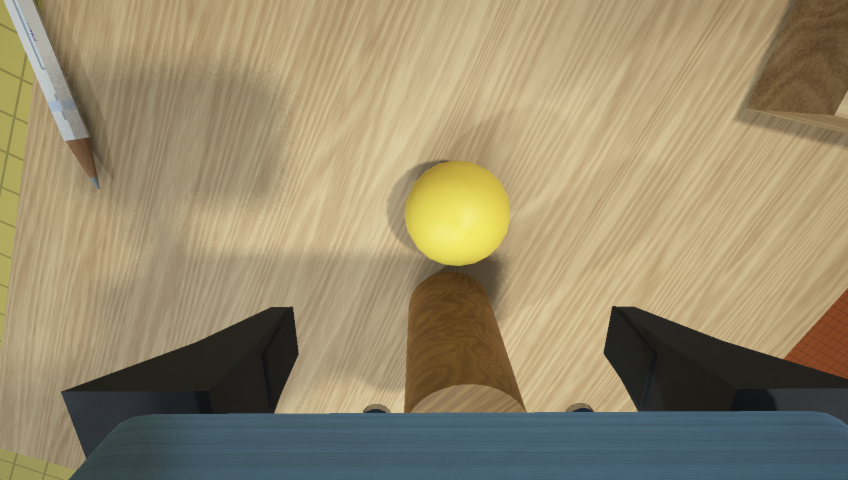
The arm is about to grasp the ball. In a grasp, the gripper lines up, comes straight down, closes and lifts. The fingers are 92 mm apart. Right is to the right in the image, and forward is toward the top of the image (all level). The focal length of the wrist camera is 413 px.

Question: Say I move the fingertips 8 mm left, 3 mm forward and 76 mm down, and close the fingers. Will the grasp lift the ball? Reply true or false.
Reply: true

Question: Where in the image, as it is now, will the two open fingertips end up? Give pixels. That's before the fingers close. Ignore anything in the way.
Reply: (323, 233) and (520, 233)

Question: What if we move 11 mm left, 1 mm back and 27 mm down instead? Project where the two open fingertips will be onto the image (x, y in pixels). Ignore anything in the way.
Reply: (285, 289) and (542, 289)

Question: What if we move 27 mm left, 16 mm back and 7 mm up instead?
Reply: (202, 392) and (516, 390)

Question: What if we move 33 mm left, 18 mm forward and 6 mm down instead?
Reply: (181, 267) and (495, 267)

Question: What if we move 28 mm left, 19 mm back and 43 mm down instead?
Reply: (262, 312) and (487, 311)

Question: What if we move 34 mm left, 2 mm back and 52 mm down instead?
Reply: (248, 264) and (471, 264)

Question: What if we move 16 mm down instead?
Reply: (310, 302) and (586, 302)

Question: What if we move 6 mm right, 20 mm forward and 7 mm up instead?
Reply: (303, 279) and (652, 279)
